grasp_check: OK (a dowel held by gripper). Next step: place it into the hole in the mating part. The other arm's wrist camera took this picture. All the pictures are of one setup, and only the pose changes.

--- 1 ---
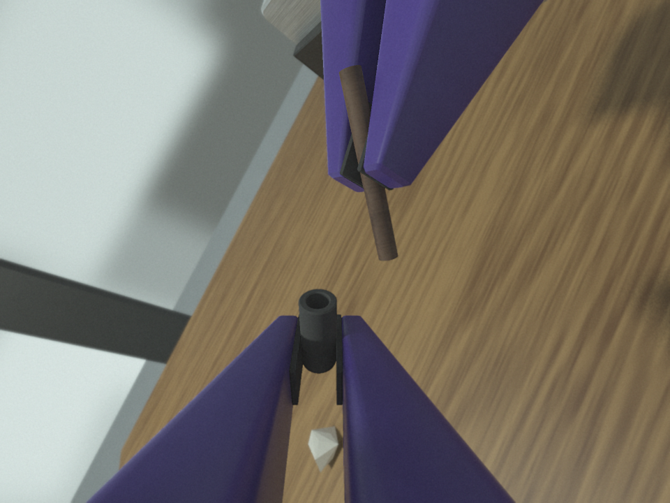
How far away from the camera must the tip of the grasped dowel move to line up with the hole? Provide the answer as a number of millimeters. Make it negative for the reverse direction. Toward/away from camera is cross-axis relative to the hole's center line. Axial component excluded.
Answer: -17.2

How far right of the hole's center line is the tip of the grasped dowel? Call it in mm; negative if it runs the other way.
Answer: 18.6

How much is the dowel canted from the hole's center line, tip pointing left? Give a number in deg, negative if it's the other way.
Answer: -16
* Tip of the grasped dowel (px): (388, 257)
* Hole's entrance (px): (317, 300)
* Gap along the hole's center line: 3.2 mm

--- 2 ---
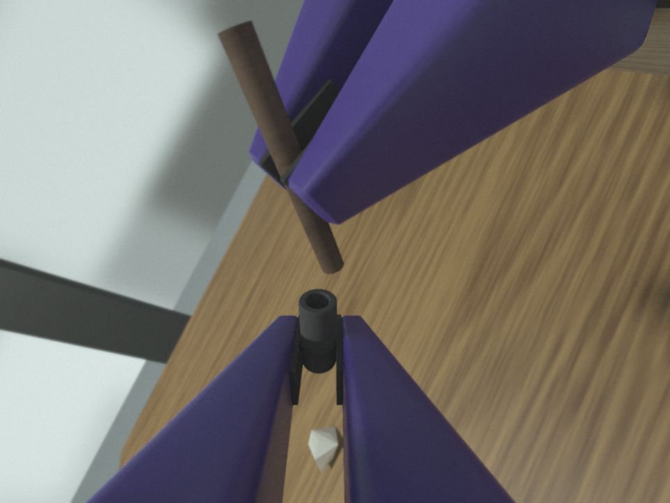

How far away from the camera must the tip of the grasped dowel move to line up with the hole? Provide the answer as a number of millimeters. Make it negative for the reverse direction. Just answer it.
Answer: -2.9

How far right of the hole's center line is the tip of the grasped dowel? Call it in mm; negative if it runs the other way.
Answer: 3.9

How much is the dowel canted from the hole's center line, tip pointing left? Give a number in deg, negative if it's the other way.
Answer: -18
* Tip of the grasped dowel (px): (332, 266)
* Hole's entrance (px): (317, 300)
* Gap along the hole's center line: 8.5 mm

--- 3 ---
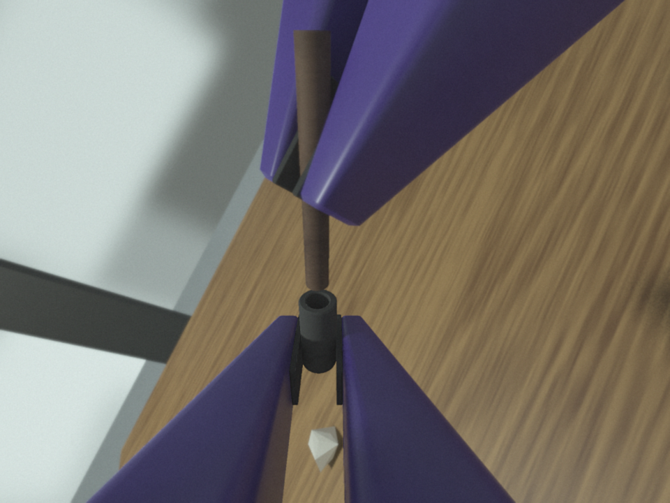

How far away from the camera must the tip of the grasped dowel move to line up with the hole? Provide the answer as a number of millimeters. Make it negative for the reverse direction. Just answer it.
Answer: 0.1

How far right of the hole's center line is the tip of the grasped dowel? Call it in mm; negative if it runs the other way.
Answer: 0.0

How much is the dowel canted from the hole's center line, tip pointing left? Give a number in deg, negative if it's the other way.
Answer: 0
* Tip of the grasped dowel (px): (317, 283)
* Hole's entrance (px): (317, 300)
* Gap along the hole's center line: 5.5 mm

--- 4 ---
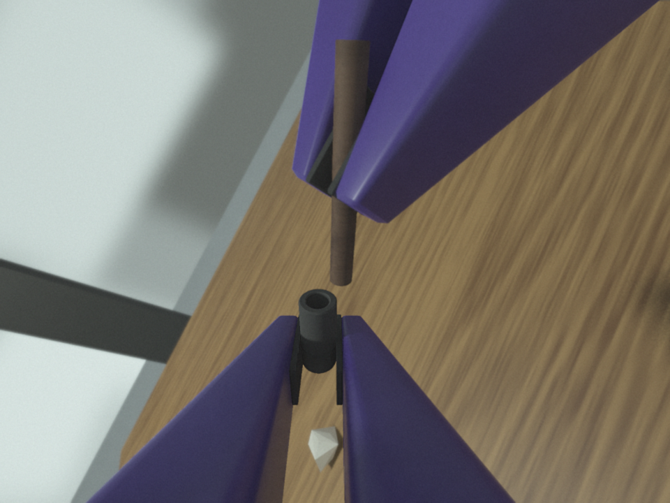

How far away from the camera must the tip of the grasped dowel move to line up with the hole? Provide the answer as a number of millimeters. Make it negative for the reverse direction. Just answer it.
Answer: -2.9

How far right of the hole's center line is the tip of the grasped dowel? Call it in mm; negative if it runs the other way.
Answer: 5.9

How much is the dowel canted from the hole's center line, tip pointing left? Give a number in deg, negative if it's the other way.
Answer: 1
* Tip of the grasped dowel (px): (340, 279)
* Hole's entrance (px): (317, 300)
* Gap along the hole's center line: 4.5 mm

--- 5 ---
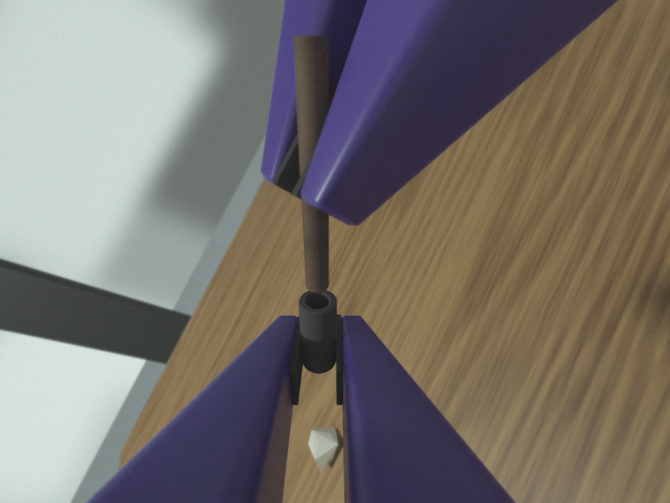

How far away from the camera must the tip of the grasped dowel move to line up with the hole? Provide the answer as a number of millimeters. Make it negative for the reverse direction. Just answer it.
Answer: 0.0

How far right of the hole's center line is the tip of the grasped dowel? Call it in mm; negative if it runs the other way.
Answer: 0.0

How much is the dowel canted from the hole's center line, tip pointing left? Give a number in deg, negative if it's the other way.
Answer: 0
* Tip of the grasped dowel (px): (317, 285)
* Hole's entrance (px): (317, 300)
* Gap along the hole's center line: 4.9 mm

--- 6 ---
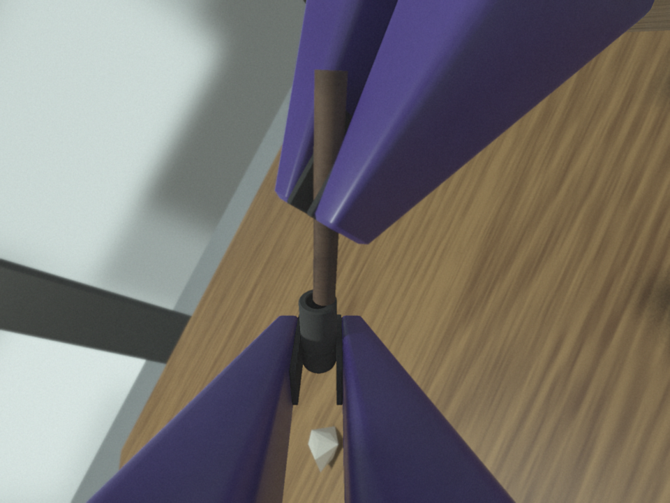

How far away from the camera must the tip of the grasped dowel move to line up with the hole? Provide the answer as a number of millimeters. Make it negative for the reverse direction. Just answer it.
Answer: -0.3

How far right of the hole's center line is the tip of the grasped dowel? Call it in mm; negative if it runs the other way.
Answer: 1.6

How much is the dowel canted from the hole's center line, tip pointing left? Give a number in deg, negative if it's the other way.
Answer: 2
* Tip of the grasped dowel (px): (324, 298)
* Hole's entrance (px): (317, 300)
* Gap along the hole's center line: 0.3 mm

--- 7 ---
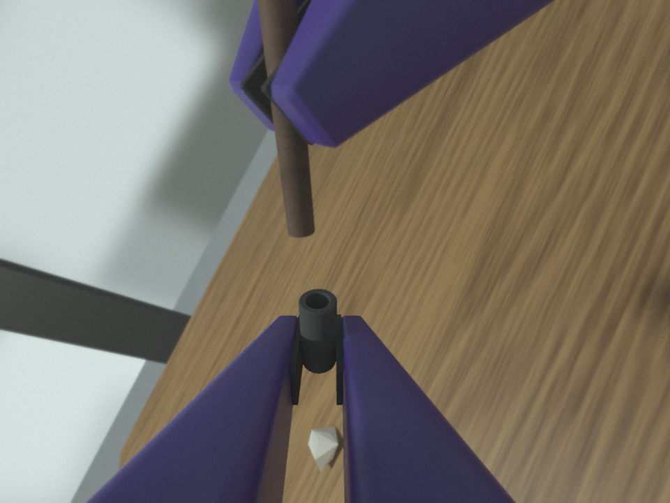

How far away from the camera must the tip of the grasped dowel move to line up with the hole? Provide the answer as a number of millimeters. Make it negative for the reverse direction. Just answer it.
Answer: 1.9

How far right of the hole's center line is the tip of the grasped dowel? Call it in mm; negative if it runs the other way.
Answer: -3.2

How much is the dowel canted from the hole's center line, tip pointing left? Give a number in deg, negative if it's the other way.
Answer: -3
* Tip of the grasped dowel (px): (301, 231)
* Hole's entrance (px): (317, 300)
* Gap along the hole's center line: 21.1 mm

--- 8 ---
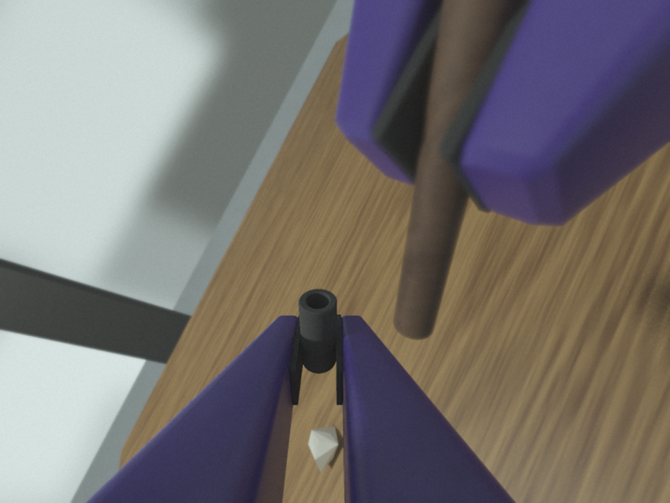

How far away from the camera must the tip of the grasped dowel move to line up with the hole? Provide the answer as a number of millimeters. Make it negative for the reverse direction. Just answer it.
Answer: 26.2

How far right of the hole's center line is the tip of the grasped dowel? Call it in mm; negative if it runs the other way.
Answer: 18.0

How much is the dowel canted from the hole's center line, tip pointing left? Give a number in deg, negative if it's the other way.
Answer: 0
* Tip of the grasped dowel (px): (413, 324)
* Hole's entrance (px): (317, 300)
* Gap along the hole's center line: 19.5 mm
